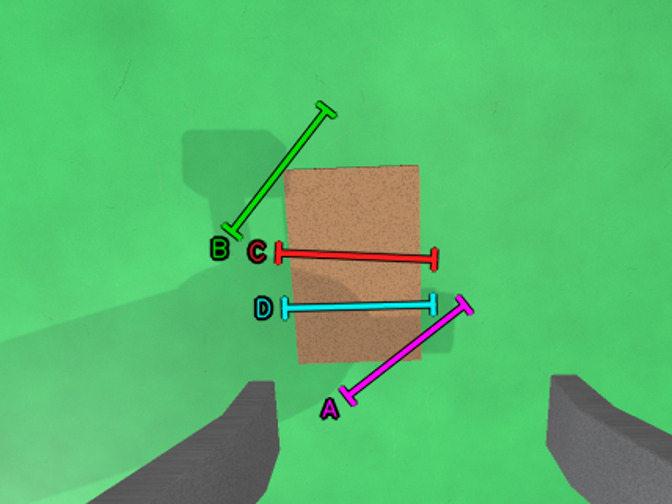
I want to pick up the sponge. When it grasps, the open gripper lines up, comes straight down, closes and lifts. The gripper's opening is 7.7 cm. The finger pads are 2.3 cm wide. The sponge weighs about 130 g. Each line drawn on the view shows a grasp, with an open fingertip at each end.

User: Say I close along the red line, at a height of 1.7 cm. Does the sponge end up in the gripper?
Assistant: Yes.
